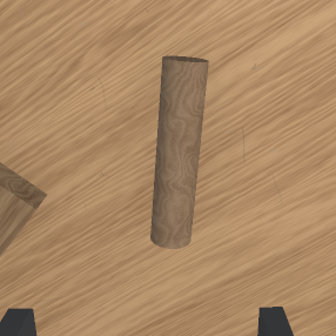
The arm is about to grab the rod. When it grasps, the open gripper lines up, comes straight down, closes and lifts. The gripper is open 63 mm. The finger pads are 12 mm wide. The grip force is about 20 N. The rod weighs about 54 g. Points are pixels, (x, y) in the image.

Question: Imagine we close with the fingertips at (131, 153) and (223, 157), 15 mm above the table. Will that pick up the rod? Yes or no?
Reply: Yes
